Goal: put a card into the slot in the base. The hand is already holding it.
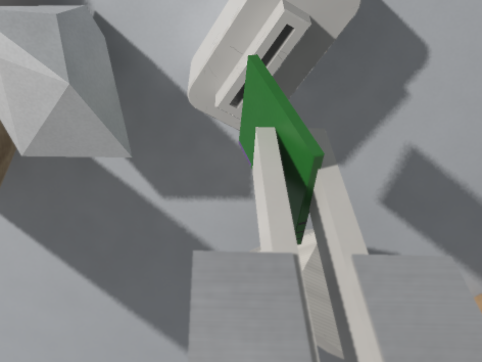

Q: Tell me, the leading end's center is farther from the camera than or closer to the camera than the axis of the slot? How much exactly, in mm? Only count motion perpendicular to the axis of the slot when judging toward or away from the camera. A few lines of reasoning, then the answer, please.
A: Leading end at [247, 101], slot at [260, 68]
Gap along the axis ≈ 9.4 mm
Pushed straight in, it lands at [246, 80]
Its miss has a component of 10.4 px farther from the camera
Scale that way ≈ 3.78 px/mm
Offset = 10.4 / 3.78 = 2.8 mm
Final answer: Farther, 2.8 mm
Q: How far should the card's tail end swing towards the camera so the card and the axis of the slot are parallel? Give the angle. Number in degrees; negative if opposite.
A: 8
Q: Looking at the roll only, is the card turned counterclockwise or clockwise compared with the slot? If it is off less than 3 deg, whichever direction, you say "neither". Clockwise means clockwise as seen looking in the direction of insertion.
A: Counterclockwise
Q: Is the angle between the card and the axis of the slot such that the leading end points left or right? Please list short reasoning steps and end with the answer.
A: Leading end at [247, 101]
30 mm back along its center line: [302, 196]
If it were straight, that would be at [250, 188]
The difference has a component of 51.7 px right
At about 5.58 px/mm, that's 51.7 / 5.58 = 9.3 mm
Its tail end leans asin(9.3 / 30) = 18° that way, so its leading end points left
Final answer: Left
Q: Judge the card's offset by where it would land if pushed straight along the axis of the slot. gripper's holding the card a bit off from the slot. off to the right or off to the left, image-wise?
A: to the left
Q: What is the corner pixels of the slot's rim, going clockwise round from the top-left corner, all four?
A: [286, 23], [295, 29], [237, 109], [229, 104]
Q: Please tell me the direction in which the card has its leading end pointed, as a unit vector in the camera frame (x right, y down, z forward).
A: [-0.28, -0.66, 0.70]
